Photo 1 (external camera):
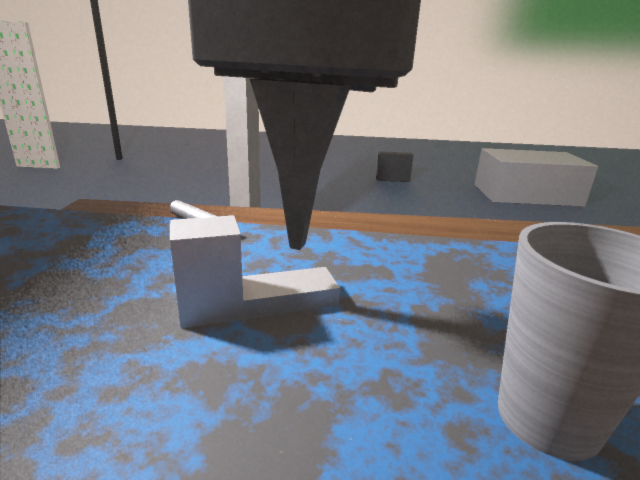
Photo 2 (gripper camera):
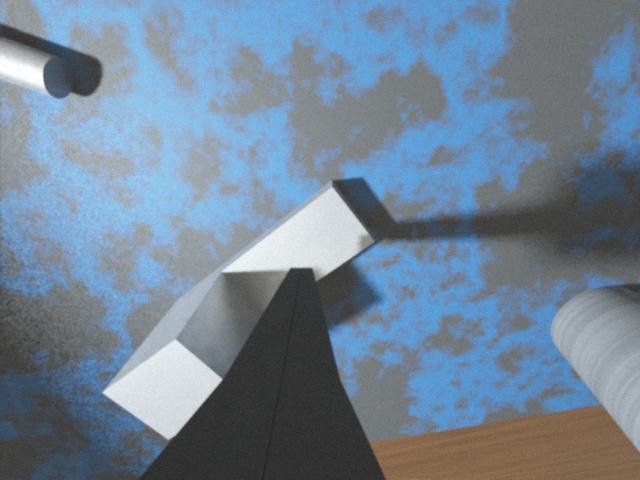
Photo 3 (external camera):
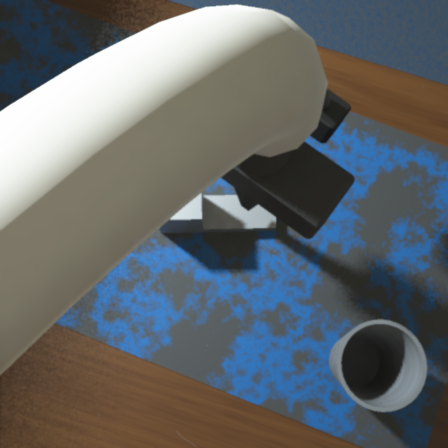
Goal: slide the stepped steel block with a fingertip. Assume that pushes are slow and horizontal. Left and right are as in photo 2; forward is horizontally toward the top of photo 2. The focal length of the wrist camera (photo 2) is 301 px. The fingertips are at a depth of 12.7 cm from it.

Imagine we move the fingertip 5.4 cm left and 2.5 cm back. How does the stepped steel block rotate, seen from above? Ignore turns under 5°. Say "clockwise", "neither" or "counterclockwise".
counterclockwise

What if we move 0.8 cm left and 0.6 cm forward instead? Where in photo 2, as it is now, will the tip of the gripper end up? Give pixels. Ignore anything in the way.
(282, 264)

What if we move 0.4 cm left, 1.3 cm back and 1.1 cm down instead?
(296, 289)

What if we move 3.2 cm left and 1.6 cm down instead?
(237, 259)

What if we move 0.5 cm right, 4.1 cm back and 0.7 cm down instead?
(314, 344)
